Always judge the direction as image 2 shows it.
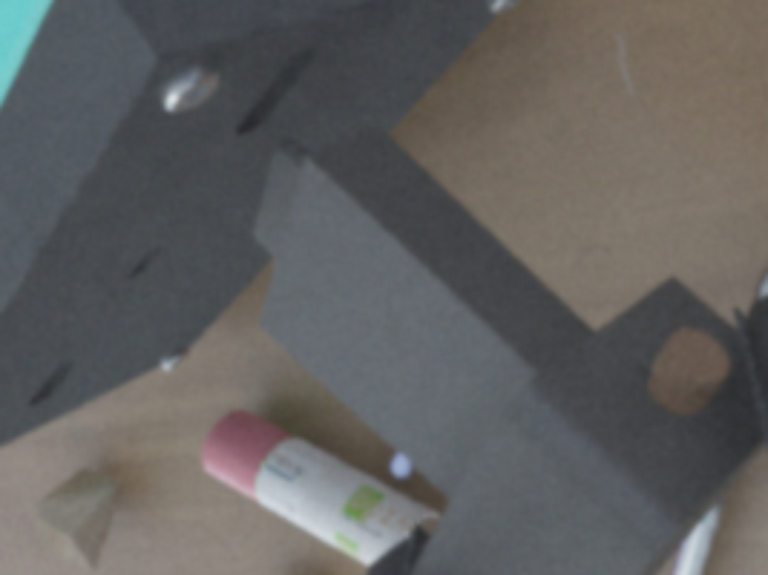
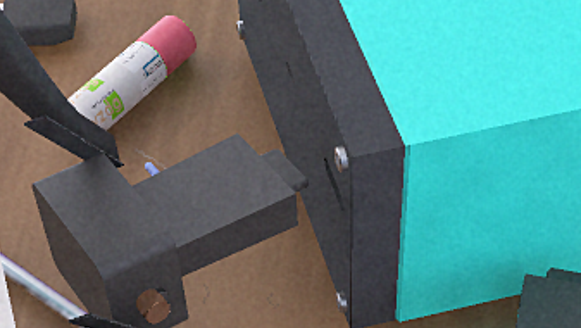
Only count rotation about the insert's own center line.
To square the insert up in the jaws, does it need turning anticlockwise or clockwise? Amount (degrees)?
Clockwise, 29°

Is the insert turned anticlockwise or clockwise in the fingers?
Anticlockwise
